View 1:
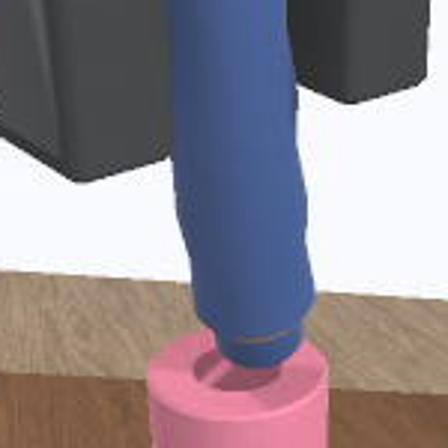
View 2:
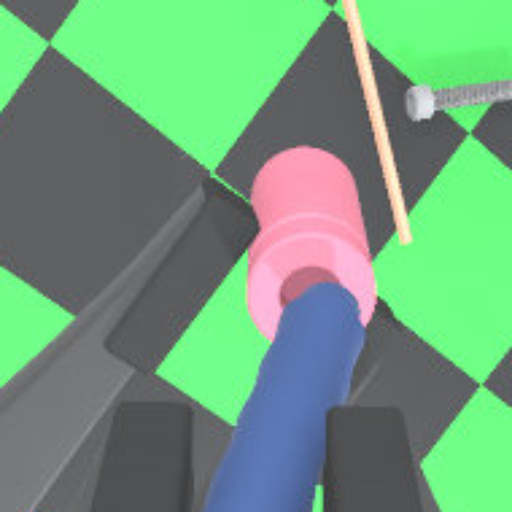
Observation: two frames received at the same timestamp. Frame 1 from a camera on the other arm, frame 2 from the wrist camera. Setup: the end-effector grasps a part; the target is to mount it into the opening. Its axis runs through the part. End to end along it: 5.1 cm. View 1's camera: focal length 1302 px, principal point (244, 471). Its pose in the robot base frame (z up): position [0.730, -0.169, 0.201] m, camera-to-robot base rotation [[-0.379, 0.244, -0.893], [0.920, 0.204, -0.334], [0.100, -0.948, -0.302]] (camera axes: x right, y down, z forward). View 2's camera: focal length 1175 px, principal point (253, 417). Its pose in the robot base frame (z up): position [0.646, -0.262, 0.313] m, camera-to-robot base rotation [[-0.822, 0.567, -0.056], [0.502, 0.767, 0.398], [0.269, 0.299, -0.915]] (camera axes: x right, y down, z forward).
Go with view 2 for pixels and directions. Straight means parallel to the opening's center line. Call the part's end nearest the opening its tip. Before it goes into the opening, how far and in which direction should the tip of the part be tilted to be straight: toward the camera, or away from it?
8° away from the camera
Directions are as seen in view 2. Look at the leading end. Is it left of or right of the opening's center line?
right
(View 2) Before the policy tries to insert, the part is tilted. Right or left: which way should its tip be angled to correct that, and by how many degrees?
Left, 14 degrees
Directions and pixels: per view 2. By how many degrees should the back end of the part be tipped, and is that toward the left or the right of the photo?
14°, toward the right.
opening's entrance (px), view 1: (237, 367)
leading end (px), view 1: (259, 338)
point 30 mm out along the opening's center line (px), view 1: (226, 33)
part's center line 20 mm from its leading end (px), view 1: (235, 158)
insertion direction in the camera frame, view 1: [0.03, 0.81, 0.58]
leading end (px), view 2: (329, 308)
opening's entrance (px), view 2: (311, 296)
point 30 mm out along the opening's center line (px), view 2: (319, 407)
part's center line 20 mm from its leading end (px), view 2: (295, 403)
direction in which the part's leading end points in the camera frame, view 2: [0.24, -0.60, 0.76]
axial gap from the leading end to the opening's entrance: 2 mm
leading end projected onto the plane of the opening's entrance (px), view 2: (328, 300)
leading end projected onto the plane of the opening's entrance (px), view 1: (260, 362)
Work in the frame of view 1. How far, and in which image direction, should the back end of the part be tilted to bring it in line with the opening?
5° to the right
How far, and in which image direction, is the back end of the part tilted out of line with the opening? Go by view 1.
5° to the left
